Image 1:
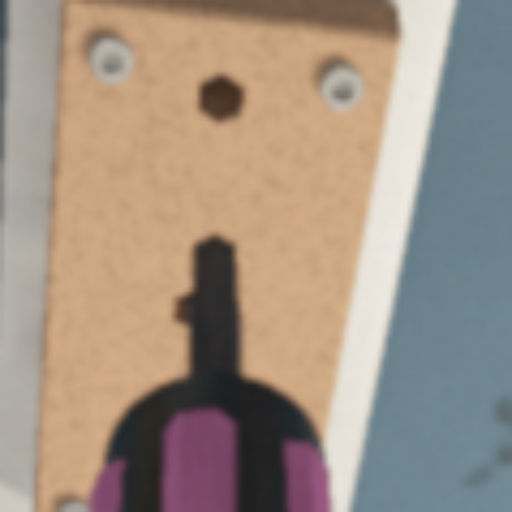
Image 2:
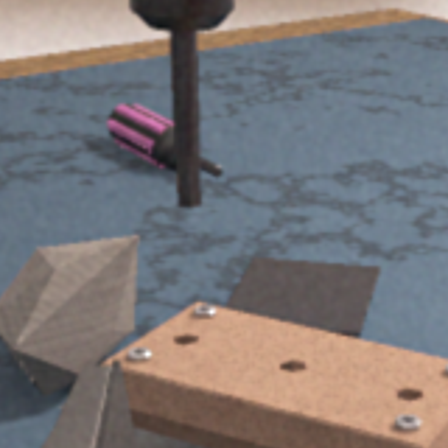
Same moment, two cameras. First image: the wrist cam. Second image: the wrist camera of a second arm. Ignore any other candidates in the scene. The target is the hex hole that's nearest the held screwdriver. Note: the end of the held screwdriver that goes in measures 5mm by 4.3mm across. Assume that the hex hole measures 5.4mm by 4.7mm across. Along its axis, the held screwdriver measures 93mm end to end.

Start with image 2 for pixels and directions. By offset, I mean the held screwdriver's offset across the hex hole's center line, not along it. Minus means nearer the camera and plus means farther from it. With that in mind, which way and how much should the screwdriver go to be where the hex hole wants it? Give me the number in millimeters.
+1.6 mm
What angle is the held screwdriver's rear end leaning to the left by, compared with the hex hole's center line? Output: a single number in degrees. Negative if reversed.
0.0
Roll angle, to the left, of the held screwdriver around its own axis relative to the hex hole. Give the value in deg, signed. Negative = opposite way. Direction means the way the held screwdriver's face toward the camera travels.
-6.9
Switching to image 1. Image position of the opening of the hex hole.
[220, 98]
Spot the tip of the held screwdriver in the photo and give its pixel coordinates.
[214, 255]
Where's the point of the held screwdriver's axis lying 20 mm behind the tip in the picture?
[214, 368]
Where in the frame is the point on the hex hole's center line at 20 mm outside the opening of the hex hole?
[220, 188]
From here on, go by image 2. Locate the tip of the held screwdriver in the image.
[189, 204]
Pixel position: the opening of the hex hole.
[185, 339]
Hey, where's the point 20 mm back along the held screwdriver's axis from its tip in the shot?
[185, 98]
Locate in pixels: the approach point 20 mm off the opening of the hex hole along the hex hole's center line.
[181, 245]
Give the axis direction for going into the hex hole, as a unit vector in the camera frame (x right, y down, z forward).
[-0.03, 0.88, 0.48]
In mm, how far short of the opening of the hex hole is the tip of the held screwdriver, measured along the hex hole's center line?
28.8 mm
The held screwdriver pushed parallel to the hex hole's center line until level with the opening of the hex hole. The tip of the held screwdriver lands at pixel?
[194, 342]
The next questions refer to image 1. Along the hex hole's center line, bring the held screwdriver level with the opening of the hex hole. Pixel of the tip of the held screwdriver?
[214, 120]
